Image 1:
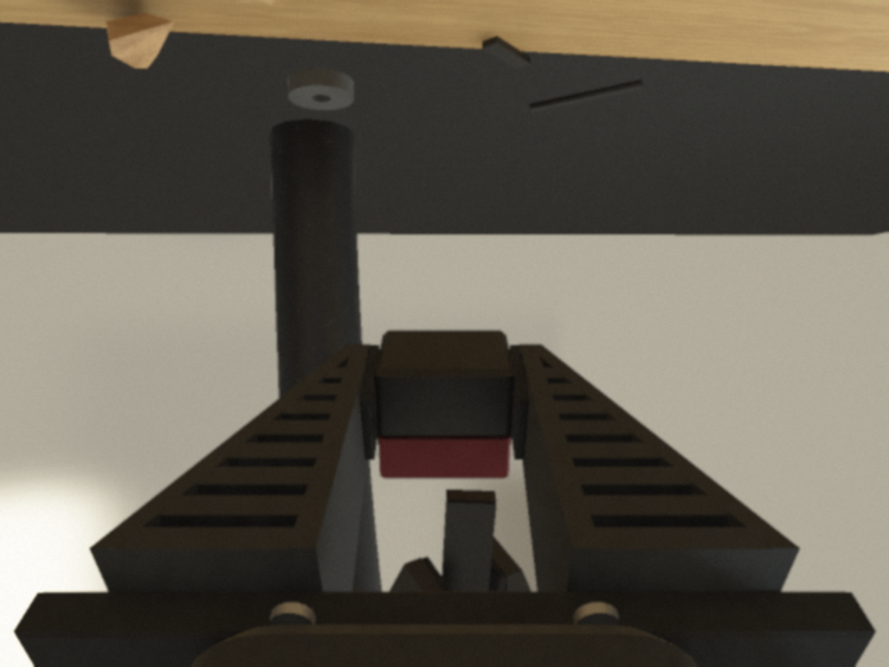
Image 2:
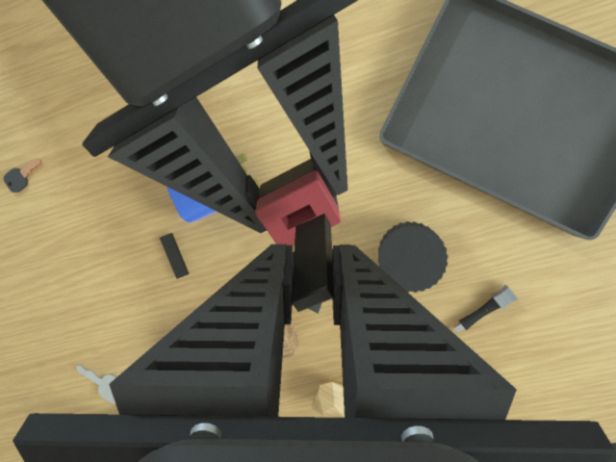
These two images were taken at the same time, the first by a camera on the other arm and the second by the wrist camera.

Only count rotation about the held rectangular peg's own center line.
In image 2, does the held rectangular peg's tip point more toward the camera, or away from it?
Away
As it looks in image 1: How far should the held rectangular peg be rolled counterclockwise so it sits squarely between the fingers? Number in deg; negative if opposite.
29
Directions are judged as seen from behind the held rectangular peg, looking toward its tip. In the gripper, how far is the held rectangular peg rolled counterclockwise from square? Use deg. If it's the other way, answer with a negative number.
29
